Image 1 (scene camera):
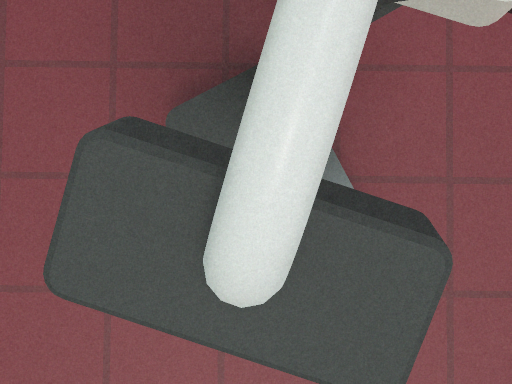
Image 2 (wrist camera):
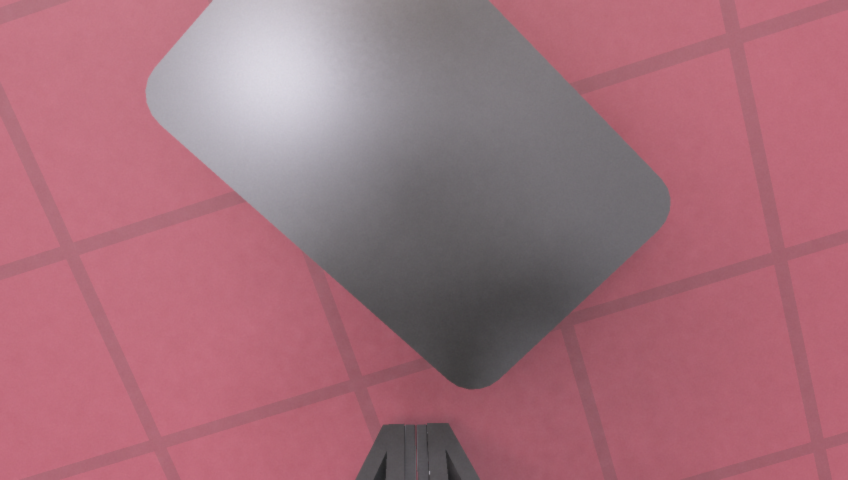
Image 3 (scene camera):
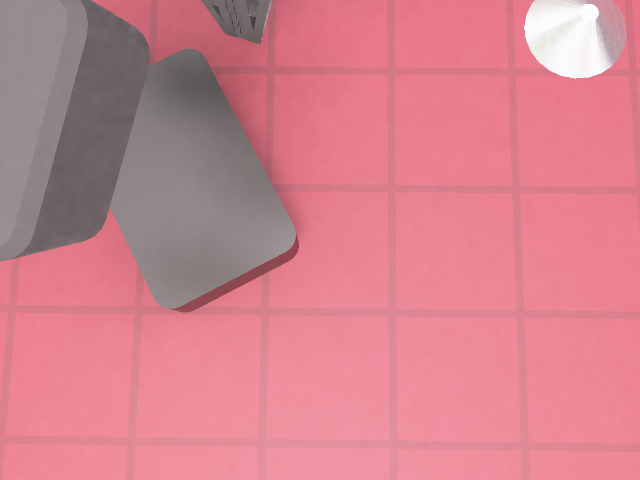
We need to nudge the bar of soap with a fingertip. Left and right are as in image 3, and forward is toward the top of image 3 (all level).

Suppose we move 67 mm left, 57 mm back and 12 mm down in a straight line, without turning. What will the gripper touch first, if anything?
The bar of soap
